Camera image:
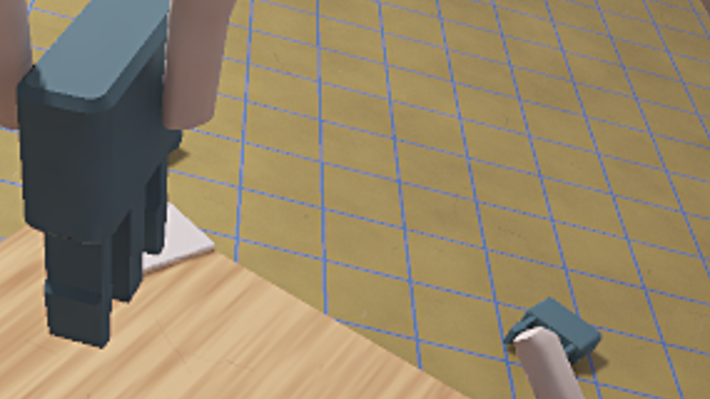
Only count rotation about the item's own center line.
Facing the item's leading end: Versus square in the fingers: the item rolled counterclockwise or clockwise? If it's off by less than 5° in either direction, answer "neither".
counterclockwise
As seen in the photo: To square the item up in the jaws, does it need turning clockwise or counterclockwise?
counterclockwise
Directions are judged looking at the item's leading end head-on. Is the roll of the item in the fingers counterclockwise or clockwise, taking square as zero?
counterclockwise
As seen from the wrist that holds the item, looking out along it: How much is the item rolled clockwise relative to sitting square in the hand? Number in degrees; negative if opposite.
22
